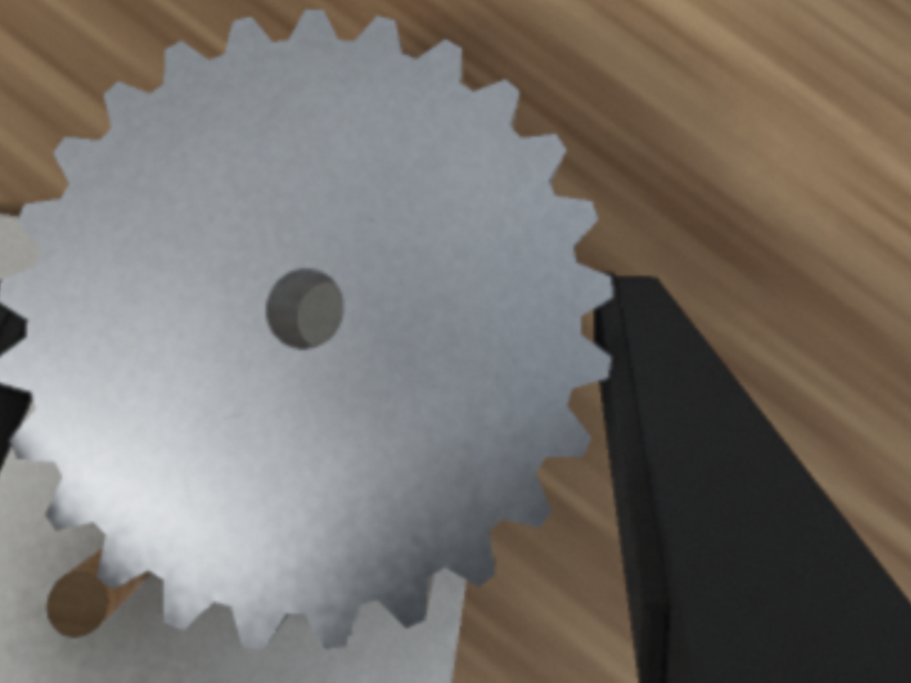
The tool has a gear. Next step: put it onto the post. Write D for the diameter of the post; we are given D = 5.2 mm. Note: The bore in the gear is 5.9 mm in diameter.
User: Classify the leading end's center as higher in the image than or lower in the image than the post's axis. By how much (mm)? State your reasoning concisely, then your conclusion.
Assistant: Leading end at [330, 316], post at [77, 603]
Gap along the axis ≈ 4.0 mm
Pushed straight on, it lands at [332, 317]
Its miss has a component of 285.6 px up in the image
Scale that way ≈ 12.27 px/mm
Offset = 285.6 / 12.27 = 23.3 mm
Final answer: Higher, 23.3 mm

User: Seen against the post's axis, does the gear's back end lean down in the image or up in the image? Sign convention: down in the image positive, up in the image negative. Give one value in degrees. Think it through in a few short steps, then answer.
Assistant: Leading end at [330, 316]
10 mm back along its center line: [317, 312]
If it were straight, that would be at [326, 313]
The difference has a component of 1.3 px up in the image
At about 12.93 px/mm, that's 1.3 / 12.93 = 0.1 mm
Its back end leans asin(0.1 / 10) = 1° that way, so its leading end points down in the image
Final answer: -1
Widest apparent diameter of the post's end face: 69 px
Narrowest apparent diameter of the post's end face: 60 px
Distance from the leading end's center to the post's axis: 31.1 mm
